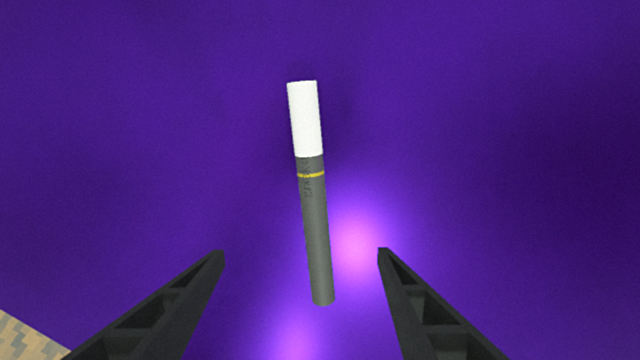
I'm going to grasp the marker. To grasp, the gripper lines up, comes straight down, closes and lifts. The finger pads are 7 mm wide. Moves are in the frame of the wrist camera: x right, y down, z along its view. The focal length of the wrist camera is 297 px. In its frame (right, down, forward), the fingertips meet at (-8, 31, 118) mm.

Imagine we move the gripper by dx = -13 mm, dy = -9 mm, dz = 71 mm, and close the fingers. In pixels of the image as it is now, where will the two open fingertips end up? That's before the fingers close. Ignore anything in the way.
(240, 213) and (335, 212)

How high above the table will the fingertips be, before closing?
4 mm

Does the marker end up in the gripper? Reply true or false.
true

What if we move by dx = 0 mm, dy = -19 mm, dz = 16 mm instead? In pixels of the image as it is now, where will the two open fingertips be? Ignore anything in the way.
(236, 206) and (370, 204)

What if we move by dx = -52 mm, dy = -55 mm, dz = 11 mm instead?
(113, 124) and (252, 122)
